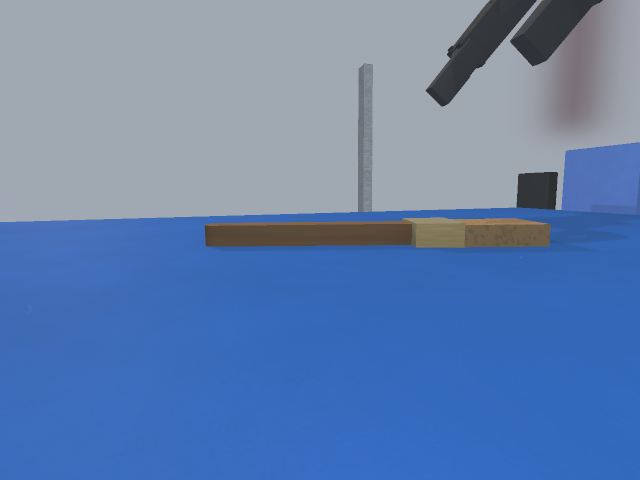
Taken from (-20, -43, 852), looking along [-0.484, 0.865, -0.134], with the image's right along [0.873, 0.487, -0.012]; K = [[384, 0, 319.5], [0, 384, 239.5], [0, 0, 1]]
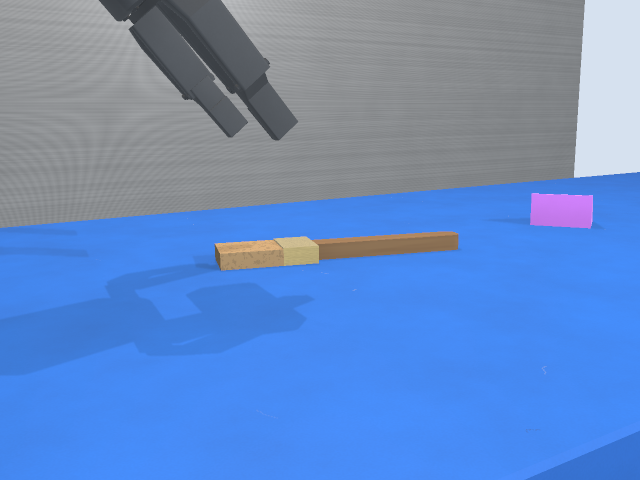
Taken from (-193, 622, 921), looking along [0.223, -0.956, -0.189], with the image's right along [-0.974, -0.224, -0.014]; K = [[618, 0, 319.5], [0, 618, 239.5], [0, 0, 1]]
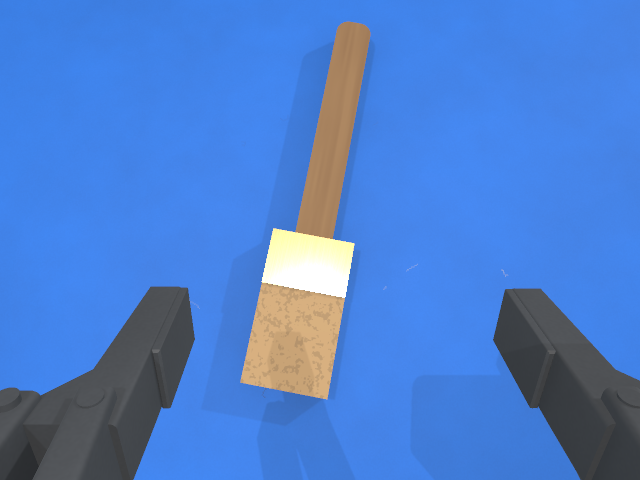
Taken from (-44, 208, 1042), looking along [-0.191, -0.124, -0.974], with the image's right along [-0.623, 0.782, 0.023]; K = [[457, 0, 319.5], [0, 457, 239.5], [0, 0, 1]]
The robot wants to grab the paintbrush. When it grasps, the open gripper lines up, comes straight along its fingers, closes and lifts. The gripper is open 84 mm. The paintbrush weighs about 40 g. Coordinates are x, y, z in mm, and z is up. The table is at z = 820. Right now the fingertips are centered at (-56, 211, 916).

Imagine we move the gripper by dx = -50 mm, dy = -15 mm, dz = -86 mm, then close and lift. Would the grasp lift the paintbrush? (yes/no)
no
